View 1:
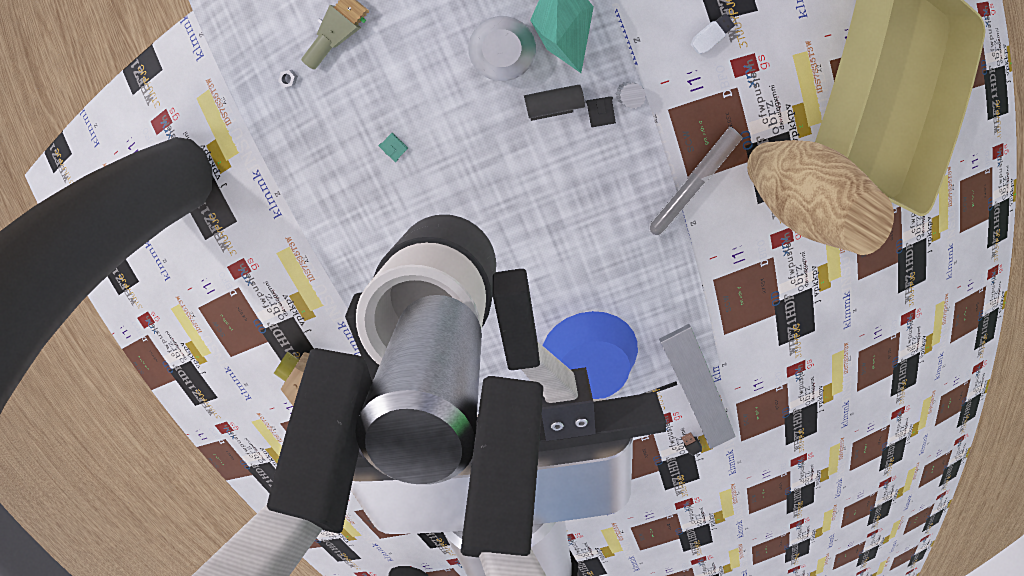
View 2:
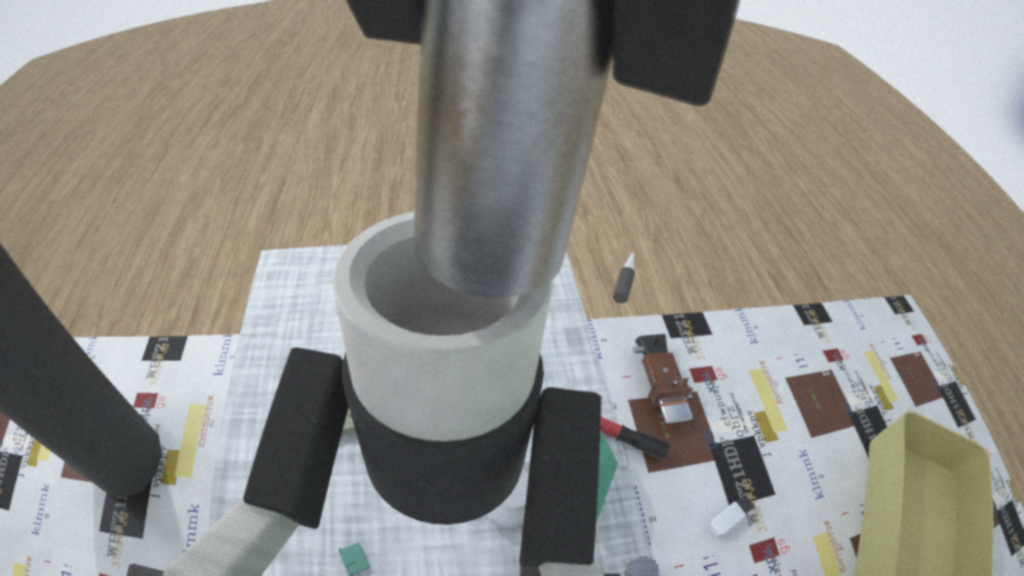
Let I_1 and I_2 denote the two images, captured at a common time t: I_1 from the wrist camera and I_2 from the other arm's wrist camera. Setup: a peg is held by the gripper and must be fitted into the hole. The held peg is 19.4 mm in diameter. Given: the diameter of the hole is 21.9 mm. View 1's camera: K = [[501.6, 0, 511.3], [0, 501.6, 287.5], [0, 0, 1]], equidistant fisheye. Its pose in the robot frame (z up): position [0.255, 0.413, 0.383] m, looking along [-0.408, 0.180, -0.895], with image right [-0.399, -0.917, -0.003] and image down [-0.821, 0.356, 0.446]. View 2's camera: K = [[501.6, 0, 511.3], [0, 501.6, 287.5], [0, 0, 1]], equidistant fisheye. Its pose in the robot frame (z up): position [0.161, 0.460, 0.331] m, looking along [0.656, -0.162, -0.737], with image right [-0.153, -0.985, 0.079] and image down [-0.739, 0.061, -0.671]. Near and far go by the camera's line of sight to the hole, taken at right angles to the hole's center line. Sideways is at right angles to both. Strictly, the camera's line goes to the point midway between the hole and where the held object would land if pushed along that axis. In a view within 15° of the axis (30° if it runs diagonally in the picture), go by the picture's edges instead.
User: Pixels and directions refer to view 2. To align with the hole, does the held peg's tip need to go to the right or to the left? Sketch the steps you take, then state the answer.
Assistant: Tip at [487, 256], hole at [442, 267]
Gap along the axis ≈ 3.2 mm
Pushed straight in, it lands at [486, 275]
Its miss has a component of 43.9 px to the right
Scale that way ≈ 7.34 px/mm
Offset = 43.9 / 7.34 = 6.0 mm
So: left
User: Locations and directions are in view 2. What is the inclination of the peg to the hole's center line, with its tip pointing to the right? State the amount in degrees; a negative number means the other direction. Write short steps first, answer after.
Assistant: Tip at [487, 256]
30 mm back along its center line: [519, 28]
If it were straight, that would be at [509, 25]
The difference has a component of 9.9 px to the right
At about 9.93 px/mm, that's 9.9 / 9.93 = 1.0 mm
Its back end leans asin(1.0 / 30) = 2° that way, so its tip points to the left
So: -2
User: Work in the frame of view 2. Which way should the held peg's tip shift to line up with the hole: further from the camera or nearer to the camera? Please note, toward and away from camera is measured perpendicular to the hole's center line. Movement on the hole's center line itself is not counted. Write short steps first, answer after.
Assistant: View 2: tip at [487, 256], hole at [442, 267]
View 1: tip at [439, 331], hole at [416, 326]
Let g be the gap along the axis, d the offset away from view 2's camera, and s the offset to the right in view 2
s ≈ 6.0 mm
In view 2 it looks 1.5 mm out along the axis: 0.77 g + 0.63 d - 0.04 s = 1.5
In view 1 it looks -1.3 mm out along the axis: 0.45 g - 0.65 d - 0.61 s = -1.3
Solving: g = 3.3 mm, d = -1.3 mm
So: further
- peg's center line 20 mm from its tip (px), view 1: [429, 376]
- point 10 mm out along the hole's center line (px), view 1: [408, 345]
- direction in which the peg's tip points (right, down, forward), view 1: [-0.03, -0.36, 0.93]
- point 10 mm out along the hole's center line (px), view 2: [443, 205]
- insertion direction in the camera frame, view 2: [-0.10, 0.75, 0.66]
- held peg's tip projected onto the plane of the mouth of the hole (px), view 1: [441, 325]
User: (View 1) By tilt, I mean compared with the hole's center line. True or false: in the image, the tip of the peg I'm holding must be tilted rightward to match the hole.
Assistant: True
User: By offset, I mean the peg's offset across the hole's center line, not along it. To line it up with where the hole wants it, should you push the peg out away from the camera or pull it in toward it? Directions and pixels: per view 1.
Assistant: Push out
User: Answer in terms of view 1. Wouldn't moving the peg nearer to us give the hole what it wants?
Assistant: No
